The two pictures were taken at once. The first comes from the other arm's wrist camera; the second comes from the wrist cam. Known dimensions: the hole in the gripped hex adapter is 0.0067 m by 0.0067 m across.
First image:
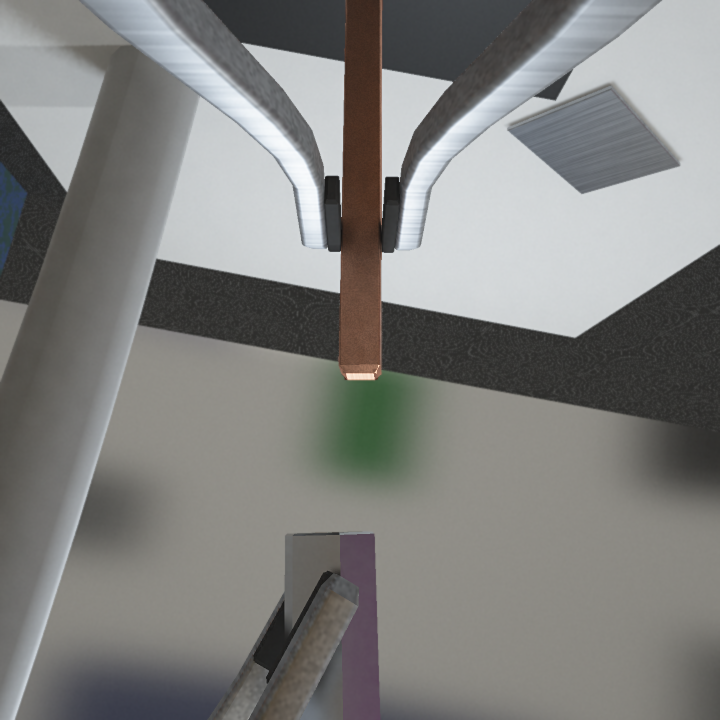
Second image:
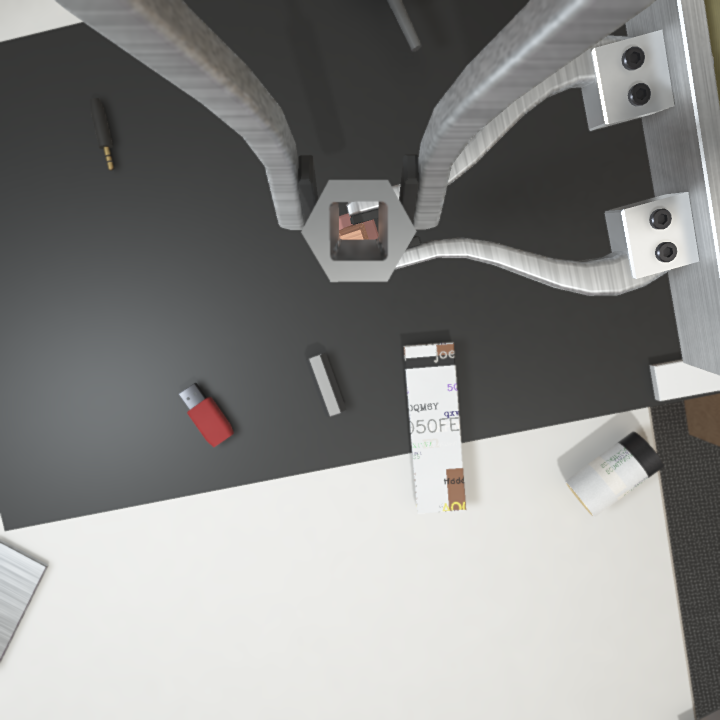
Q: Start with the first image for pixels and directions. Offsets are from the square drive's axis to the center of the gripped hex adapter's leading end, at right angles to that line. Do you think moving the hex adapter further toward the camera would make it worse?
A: Yes
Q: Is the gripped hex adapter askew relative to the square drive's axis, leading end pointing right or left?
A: Left
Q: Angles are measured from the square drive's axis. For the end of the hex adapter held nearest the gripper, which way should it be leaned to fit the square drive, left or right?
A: left
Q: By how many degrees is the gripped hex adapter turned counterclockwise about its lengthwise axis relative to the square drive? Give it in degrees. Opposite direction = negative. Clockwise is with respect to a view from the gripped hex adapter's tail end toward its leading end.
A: -18
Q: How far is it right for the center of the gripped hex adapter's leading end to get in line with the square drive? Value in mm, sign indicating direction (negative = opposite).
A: 4.3
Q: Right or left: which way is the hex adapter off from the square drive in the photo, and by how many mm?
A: Left, 4.3 mm
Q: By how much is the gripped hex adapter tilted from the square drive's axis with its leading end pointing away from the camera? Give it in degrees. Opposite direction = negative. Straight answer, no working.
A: -1
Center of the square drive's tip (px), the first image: (360, 376)
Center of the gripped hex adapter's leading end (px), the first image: (328, 532)
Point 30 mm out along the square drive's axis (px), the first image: (358, 581)
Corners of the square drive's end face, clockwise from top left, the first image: (342, 372), (376, 372), (377, 380), (344, 380)
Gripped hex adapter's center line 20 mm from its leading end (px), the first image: (331, 686)
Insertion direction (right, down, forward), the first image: [0.01, -0.97, 0.26]
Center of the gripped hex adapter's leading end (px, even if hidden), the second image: (358, 219)
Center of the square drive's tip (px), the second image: (353, 242)
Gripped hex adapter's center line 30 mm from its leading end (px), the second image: (358, 228)
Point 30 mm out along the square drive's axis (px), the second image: (352, 248)
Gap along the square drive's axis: 23.3 mm
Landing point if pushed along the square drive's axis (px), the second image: (358, 219)
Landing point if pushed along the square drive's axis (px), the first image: (332, 372)
